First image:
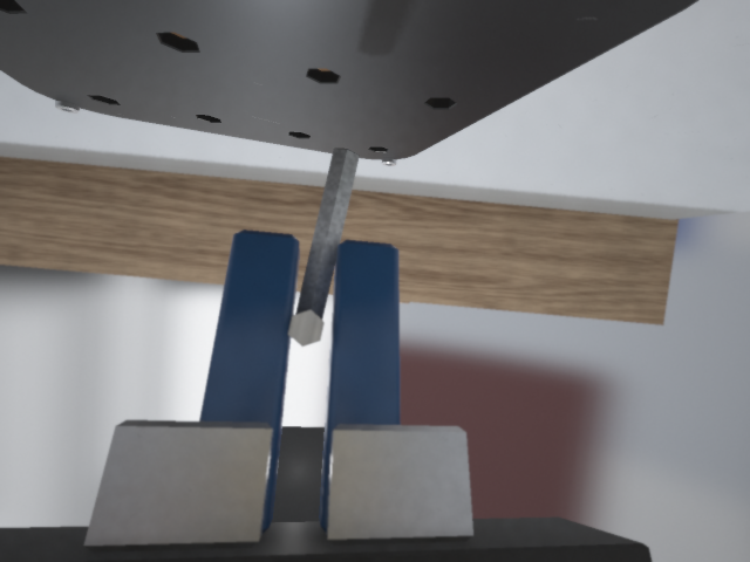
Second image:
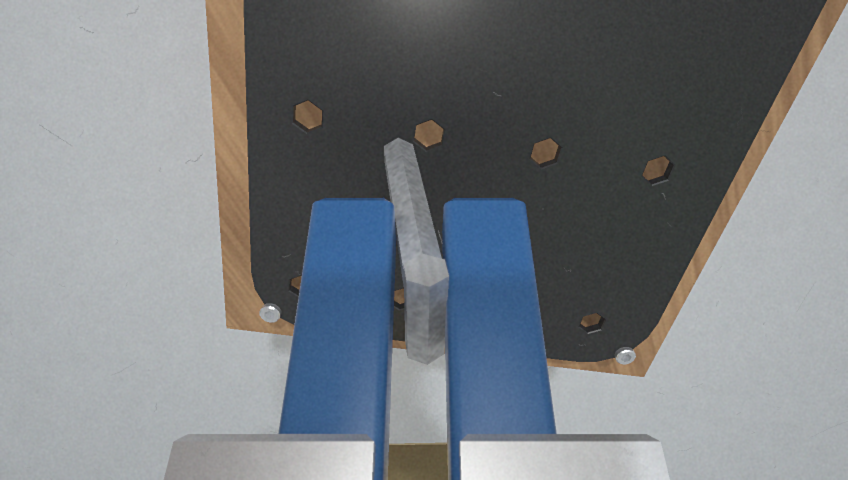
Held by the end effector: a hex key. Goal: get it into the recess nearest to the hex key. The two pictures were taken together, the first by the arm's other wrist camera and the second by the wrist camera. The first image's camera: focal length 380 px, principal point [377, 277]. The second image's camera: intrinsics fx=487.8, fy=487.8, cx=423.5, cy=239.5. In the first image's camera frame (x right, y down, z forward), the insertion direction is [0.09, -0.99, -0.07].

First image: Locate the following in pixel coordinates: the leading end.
[346, 153]
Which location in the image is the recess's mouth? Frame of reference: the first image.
[323, 76]
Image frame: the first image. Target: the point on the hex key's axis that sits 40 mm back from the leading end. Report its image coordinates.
[307, 325]
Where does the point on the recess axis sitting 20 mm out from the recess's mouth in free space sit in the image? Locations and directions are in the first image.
[315, 168]
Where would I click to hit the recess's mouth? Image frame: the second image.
[428, 135]
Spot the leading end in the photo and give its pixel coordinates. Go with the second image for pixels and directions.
[398, 151]
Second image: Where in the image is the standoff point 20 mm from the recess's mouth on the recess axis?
[429, 168]
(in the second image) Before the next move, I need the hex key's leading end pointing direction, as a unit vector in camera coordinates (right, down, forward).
[-0.14, -0.63, 0.76]
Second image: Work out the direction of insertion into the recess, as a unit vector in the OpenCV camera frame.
[0.00, -0.51, 0.86]
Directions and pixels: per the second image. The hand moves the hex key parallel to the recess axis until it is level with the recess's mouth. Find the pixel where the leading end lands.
[401, 128]
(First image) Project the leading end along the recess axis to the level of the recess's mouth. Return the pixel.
[352, 84]
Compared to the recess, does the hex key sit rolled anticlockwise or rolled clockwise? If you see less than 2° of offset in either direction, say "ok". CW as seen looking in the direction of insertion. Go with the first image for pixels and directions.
Anticlockwise
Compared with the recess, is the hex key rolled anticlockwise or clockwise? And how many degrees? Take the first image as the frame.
Anticlockwise, 9°
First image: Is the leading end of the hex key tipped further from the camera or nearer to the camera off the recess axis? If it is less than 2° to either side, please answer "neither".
Further
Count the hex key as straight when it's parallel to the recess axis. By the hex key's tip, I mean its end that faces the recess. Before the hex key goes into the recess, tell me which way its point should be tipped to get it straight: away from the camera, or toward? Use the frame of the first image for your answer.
Toward
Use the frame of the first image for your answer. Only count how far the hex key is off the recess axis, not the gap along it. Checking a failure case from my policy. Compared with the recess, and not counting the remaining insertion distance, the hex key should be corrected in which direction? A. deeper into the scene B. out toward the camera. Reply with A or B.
B
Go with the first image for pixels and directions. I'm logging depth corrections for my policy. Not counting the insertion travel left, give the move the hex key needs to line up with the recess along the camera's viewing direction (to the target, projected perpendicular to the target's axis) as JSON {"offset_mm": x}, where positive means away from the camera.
{"offset_mm": -2}
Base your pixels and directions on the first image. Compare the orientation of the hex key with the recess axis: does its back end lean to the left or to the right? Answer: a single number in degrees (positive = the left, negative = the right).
8
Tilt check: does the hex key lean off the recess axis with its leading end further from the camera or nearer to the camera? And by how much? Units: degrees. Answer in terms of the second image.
Nearer, 8°
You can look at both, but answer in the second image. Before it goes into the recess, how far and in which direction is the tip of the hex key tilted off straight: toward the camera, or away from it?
8° toward the camera
